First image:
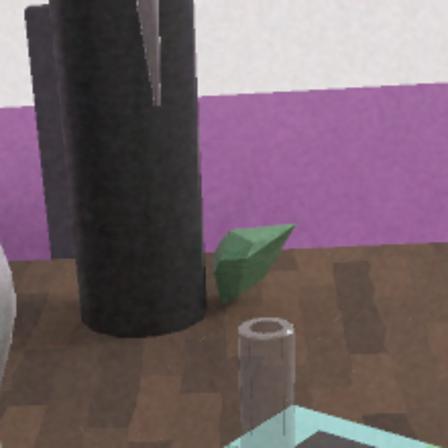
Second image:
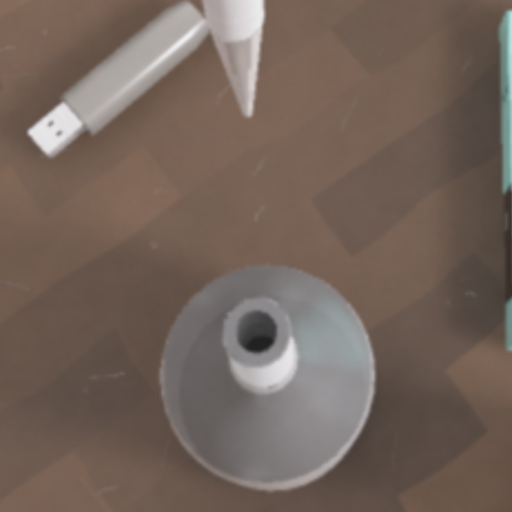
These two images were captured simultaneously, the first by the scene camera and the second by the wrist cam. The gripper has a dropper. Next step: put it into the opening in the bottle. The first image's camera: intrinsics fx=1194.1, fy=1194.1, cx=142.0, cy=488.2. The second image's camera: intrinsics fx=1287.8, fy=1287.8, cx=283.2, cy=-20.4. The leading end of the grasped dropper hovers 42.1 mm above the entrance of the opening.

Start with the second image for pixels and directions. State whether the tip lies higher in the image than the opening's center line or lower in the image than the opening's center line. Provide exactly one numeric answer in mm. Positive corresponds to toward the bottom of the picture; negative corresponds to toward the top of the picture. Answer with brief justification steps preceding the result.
Tip at (247, 112), opening at (256, 331)
Gap along the axis ≈ 42.1 mm
Pushed straight in, it lands at (257, 182)
Its miss has a component of 149.0 px toward the top of the picture
Scale that way ≈ 6.03 px/mm
Offset = 149.0 / 6.03 = 24.7 mm
Answer: -24.7
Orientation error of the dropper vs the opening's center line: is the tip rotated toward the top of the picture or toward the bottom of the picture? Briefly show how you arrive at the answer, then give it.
Tip at (247, 112)
30 mm back along its center line: (236, 30)
If it were straight, that would be at (237, 40)
The difference has a component of 10.6 px toward the top of the picture
At about 7.92 px/mm, that's 10.6 / 7.92 = 1.3 mm
Its top leans asin(1.3 / 30) = 2° that way, so its tip points toward the bottom of the picture
Answer: Down
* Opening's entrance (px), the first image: (265, 327)
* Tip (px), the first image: (157, 105)
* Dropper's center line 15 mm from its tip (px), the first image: (149, 25)
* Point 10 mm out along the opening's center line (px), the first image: (264, 280)
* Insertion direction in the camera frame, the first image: [0.07, 0.87, 0.49]
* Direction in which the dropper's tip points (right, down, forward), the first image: [0.11, 0.88, 0.46]
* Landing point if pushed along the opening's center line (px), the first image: (169, 306)
